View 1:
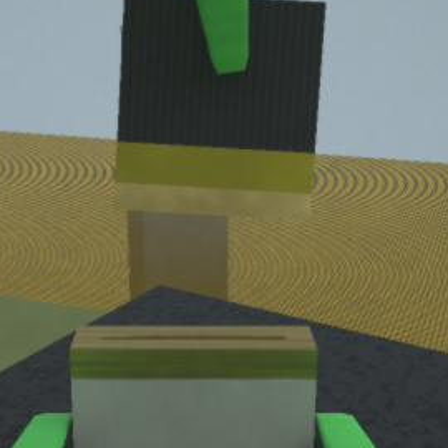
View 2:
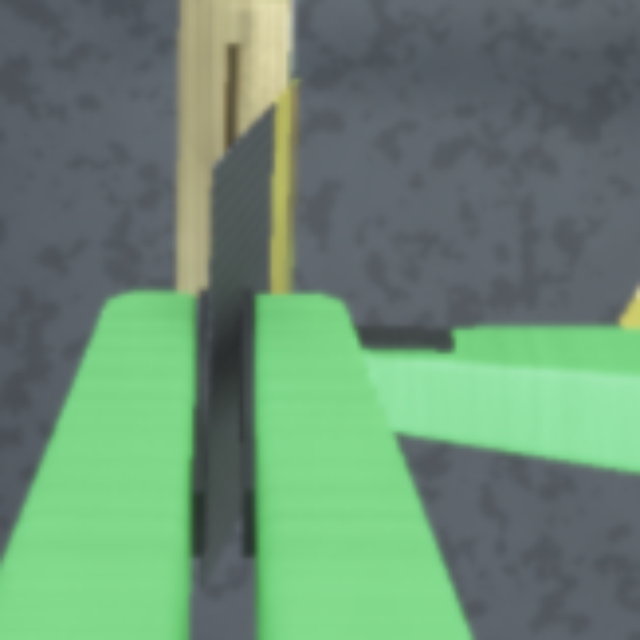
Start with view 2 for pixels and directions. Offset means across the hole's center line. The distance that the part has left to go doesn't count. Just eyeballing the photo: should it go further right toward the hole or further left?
It should go further left.
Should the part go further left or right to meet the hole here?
left
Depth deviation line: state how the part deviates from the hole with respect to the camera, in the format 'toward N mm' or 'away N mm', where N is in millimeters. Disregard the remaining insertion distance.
toward 3 mm
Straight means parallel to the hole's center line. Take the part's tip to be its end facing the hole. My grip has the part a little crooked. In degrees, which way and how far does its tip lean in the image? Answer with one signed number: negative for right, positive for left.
-9°
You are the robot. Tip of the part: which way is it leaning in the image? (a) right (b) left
a
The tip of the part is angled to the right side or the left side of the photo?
It is angled to the right side.
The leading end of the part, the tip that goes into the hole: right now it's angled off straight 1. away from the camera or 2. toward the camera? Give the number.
1
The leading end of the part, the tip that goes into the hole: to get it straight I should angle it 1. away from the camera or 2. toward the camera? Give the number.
2
